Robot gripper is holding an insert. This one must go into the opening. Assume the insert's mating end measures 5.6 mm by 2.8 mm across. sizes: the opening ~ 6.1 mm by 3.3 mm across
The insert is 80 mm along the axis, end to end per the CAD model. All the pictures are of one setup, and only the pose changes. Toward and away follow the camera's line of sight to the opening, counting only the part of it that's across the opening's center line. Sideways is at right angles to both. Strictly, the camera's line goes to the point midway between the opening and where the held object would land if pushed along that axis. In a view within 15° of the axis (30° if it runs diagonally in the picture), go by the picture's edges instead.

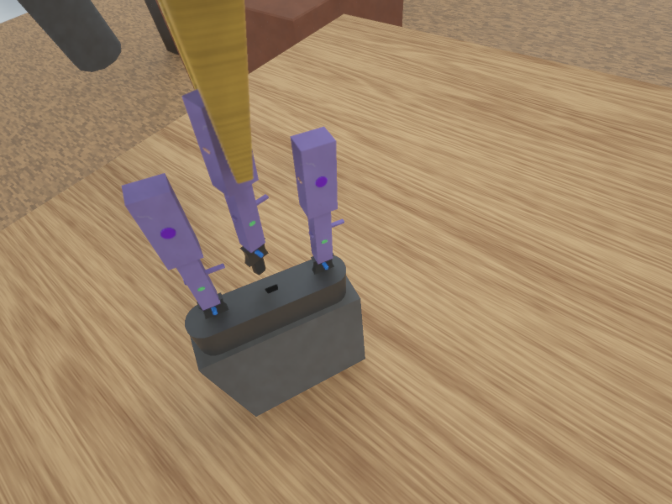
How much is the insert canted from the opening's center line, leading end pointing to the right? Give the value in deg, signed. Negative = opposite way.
-1
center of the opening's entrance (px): (271, 289)
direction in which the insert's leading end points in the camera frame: [0.00, 0.63, 0.78]
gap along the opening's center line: 0.0094 m

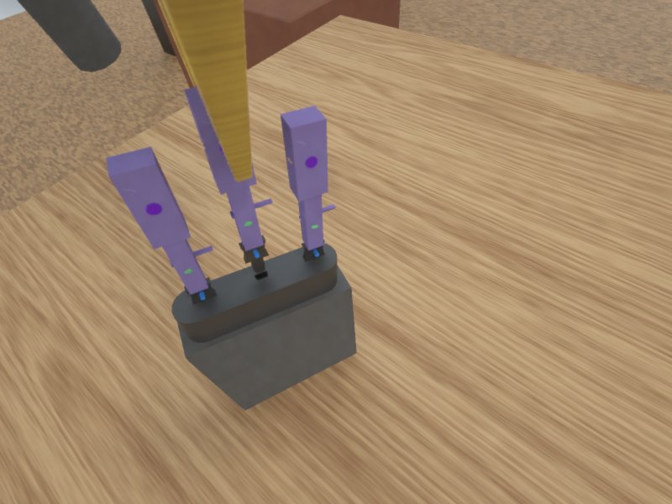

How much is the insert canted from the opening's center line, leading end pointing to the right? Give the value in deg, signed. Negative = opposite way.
0
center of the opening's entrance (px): (261, 275)
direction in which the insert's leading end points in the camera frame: [0.00, 0.63, 0.78]
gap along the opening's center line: 0.0038 m

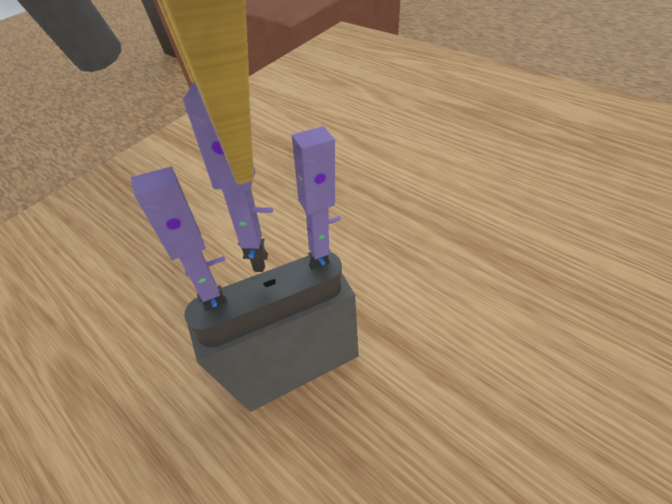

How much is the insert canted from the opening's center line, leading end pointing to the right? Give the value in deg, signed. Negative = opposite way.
0
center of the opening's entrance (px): (269, 283)
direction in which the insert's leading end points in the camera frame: [0.00, 0.63, 0.78]
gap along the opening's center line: 0.0120 m

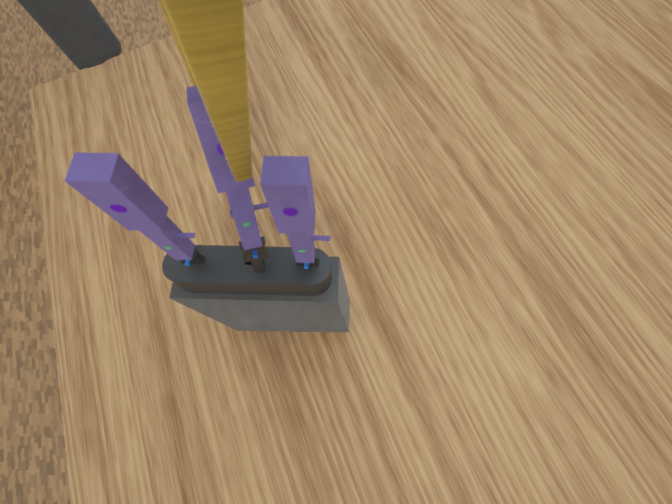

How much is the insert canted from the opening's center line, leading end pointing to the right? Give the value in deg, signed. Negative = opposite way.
-1
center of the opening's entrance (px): (250, 261)
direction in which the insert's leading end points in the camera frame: [0.00, 0.63, 0.78]
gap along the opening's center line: 0.0008 m

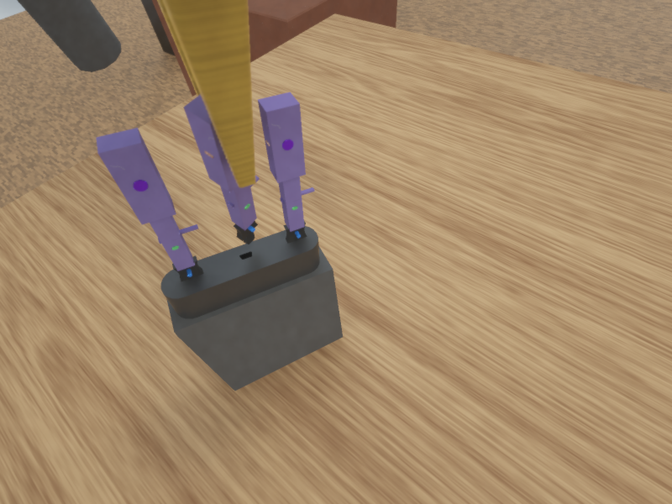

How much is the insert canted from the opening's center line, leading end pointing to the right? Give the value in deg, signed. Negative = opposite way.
0
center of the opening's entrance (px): (246, 255)
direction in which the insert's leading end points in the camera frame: [-0.10, 0.42, 0.90]
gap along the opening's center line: 0.0079 m

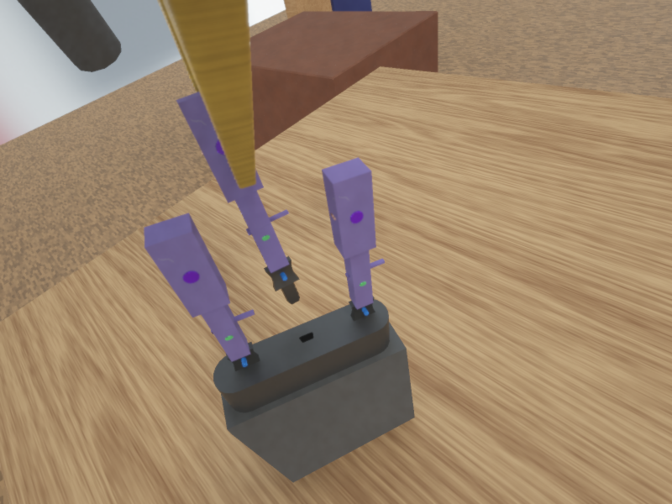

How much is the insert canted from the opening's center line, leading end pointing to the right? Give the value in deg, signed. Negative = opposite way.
5
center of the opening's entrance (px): (306, 337)
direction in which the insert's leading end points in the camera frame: [0.26, 0.78, 0.56]
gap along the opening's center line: 0.0149 m

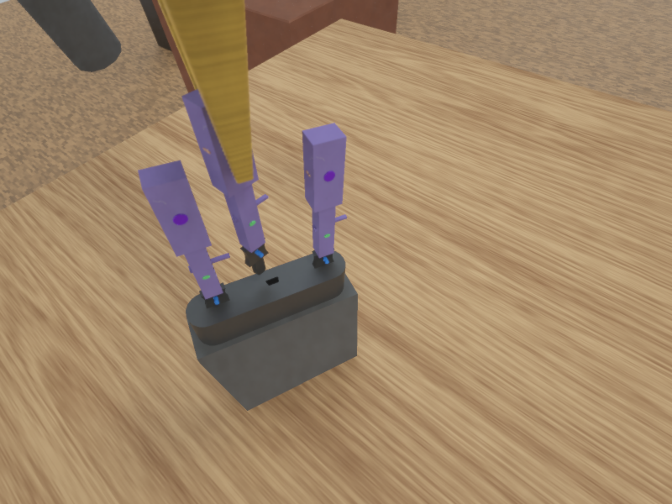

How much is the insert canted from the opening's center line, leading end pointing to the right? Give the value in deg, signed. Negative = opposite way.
2
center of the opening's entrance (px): (272, 281)
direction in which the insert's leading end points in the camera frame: [0.00, 0.63, 0.78]
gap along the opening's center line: 0.0095 m

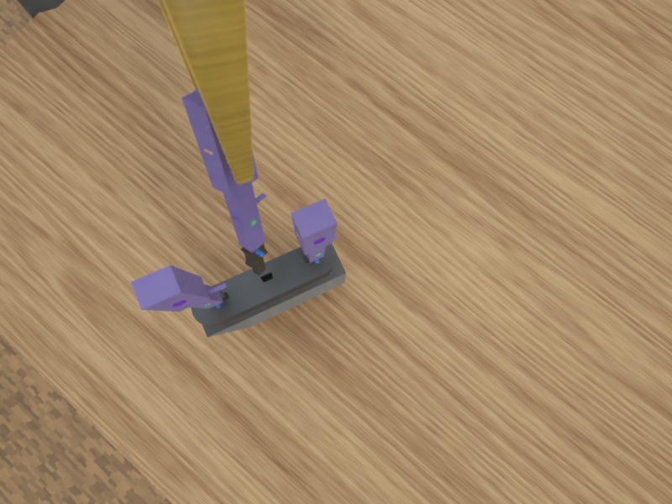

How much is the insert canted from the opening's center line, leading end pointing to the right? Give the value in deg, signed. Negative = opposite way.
3
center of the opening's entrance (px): (267, 277)
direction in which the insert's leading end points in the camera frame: [0.00, 0.63, 0.78]

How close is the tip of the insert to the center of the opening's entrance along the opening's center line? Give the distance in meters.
Can't tell exactly from nearly end-on: probably 0.0140 to 0.0330 m. A side view would help.
